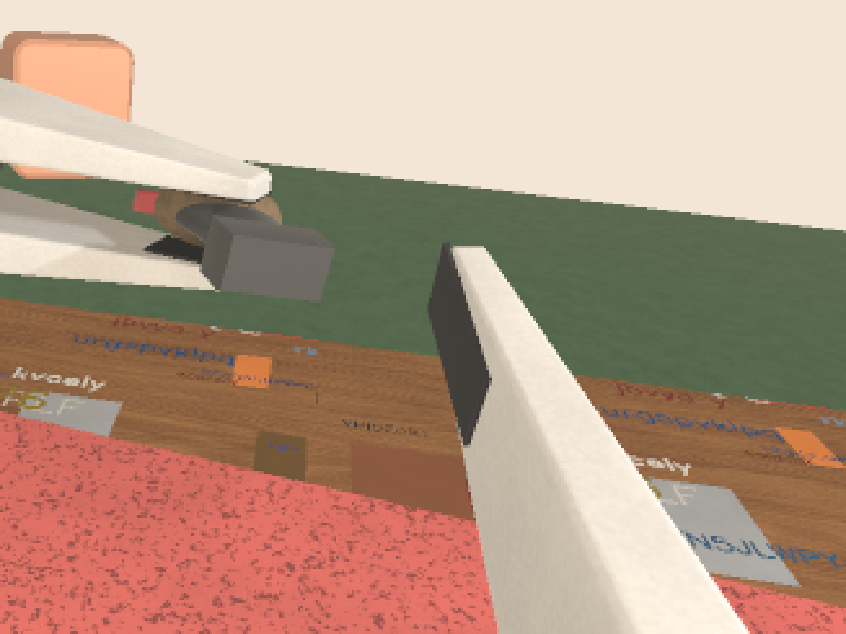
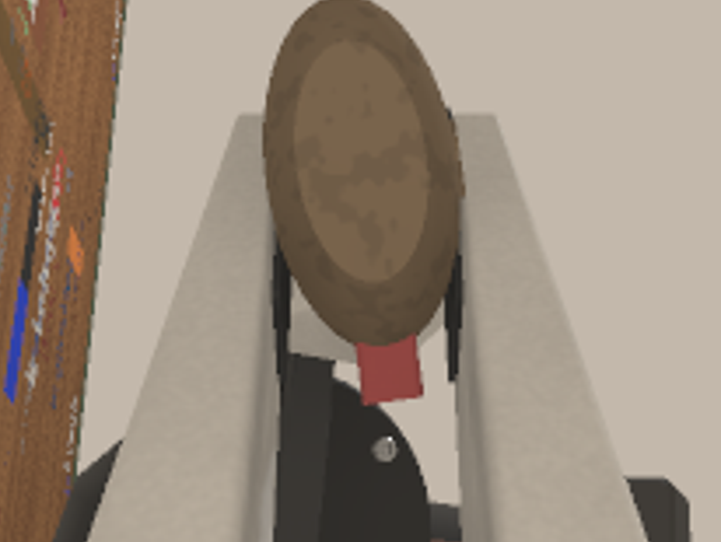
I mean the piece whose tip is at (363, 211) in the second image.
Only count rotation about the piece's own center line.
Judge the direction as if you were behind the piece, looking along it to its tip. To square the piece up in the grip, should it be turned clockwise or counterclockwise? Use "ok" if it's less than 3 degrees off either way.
Clockwise
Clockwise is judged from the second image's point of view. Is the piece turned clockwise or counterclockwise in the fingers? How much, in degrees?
8 degrees counterclockwise
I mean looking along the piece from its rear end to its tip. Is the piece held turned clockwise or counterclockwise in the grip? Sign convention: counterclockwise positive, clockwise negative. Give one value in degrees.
8
